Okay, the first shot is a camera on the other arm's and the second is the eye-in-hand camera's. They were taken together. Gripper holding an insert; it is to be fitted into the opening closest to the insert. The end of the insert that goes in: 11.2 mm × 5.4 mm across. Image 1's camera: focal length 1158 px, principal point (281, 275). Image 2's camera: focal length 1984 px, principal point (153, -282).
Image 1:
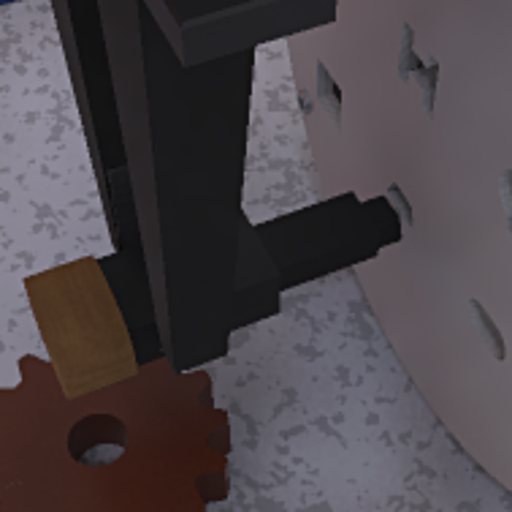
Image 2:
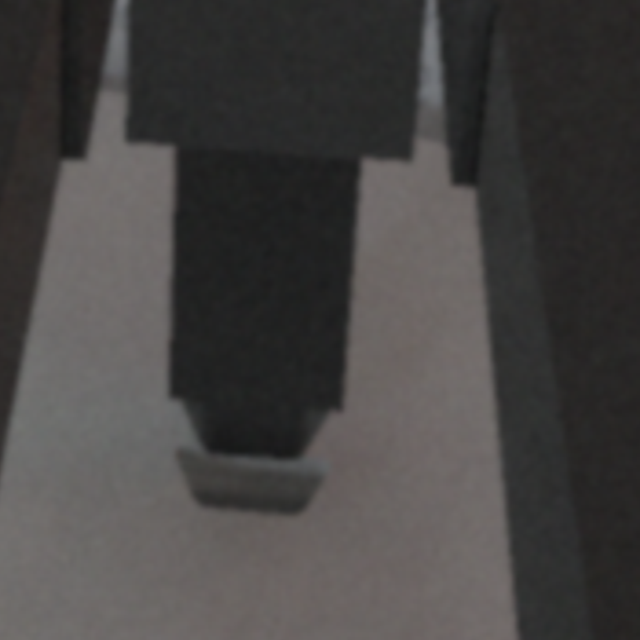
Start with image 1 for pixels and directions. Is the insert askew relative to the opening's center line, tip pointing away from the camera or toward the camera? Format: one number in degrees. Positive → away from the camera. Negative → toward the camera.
+1
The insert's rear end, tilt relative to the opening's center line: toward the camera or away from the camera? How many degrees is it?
Toward, 1°
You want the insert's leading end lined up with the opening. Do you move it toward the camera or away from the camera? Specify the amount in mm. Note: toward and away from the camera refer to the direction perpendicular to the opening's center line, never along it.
Toward, 2.0 mm
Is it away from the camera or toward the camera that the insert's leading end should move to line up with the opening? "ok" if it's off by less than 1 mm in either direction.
Toward
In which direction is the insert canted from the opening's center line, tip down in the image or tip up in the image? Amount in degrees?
Up, 1°
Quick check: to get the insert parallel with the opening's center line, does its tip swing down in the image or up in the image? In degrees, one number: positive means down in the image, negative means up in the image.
+1
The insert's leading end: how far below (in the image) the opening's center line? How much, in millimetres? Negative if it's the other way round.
+1.5
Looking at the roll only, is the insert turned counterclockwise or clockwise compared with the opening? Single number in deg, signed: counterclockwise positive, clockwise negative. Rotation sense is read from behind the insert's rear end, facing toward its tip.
0
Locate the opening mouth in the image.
(401, 202)
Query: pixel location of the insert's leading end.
(390, 214)
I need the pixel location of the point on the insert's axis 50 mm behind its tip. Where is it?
(168, 294)
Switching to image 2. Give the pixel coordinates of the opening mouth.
(251, 481)
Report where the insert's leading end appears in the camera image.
(253, 432)
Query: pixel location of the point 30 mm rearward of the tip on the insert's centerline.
(271, 93)
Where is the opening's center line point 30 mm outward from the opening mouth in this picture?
(274, 143)
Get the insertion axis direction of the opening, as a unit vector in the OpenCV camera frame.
[-0.03, 0.91, 0.41]
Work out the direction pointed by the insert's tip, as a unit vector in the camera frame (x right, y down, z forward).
[-0.02, 0.91, 0.41]
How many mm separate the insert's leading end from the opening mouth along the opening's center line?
2.3 mm
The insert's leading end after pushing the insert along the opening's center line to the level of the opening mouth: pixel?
(252, 455)
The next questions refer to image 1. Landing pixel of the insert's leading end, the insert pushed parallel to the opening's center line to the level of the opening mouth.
(400, 210)
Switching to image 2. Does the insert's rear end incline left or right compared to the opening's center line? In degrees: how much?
Left, 1°
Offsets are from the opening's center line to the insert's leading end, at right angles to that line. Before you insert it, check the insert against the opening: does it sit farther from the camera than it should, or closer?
Farther
